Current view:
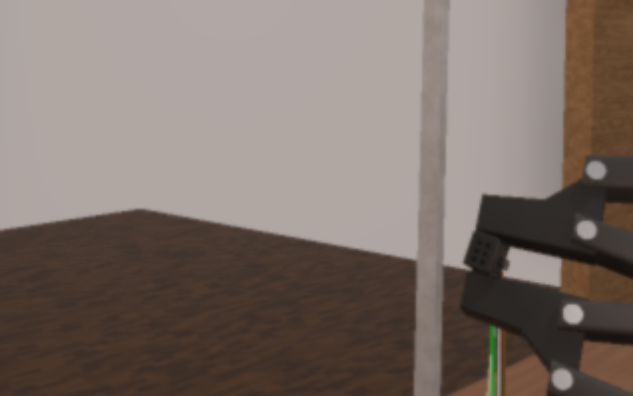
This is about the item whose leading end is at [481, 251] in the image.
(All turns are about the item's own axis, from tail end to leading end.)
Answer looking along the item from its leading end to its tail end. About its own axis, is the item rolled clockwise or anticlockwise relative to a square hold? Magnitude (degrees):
Clockwise, 8°
